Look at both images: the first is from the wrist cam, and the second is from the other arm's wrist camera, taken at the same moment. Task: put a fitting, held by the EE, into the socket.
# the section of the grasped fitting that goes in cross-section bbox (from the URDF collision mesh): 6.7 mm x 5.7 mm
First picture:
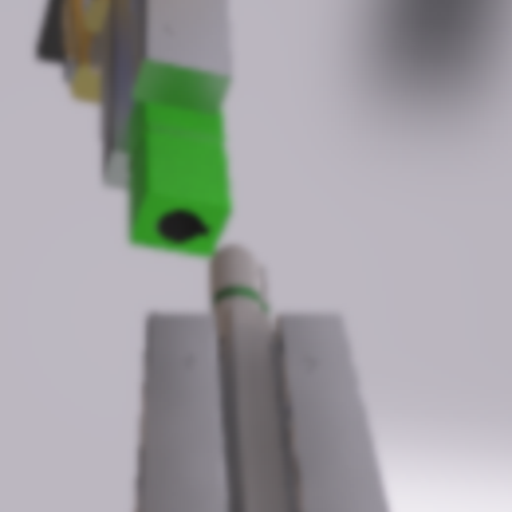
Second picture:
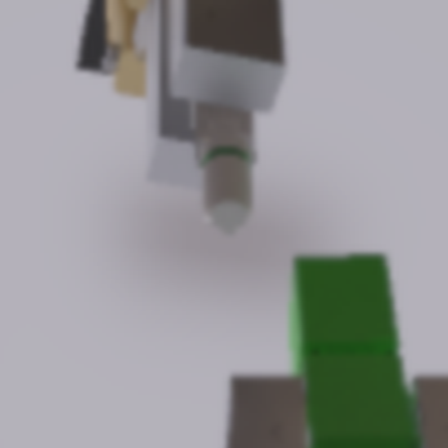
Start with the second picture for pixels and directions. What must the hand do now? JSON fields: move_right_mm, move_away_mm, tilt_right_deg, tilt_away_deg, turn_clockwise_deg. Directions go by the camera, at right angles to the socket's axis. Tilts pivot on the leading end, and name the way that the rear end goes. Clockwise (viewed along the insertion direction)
{"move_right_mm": 10.9, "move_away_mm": -1.4, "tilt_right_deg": 0, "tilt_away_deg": 1, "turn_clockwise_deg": -4}
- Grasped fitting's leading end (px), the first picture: (232, 257)
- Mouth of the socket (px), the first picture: (180, 226)
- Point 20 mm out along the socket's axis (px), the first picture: (186, 345)
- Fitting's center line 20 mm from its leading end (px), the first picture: (242, 394)
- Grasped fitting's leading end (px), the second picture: (228, 216)
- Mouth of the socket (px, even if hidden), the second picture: (336, 294)
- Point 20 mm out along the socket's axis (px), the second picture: (322, 167)
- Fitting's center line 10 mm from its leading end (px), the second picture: (226, 157)
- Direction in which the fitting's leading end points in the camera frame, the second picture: [0.02, 0.77, -0.64]
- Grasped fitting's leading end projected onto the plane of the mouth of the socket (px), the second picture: (232, 312)
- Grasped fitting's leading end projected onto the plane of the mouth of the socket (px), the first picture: (224, 170)
